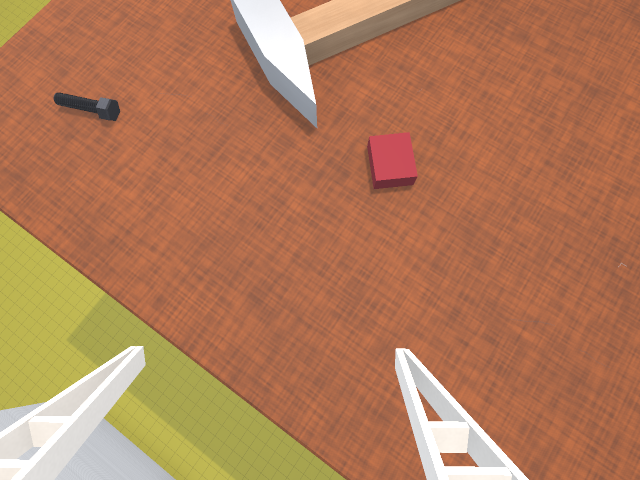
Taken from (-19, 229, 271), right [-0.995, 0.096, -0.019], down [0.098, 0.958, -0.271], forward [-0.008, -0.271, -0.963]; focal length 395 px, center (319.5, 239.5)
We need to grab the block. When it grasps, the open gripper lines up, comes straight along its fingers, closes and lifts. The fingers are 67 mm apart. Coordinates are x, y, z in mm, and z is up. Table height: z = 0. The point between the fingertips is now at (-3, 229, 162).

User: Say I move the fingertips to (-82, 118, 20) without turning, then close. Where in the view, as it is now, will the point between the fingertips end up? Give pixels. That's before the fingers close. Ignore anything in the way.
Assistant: (403, 175)

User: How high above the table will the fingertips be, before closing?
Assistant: 20 mm

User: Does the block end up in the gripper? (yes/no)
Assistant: no

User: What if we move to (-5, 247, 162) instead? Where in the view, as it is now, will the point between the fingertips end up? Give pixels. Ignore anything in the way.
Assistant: (280, 432)

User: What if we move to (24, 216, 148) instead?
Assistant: (187, 323)

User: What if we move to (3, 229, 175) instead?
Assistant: (236, 360)

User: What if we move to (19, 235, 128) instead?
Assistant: (220, 380)
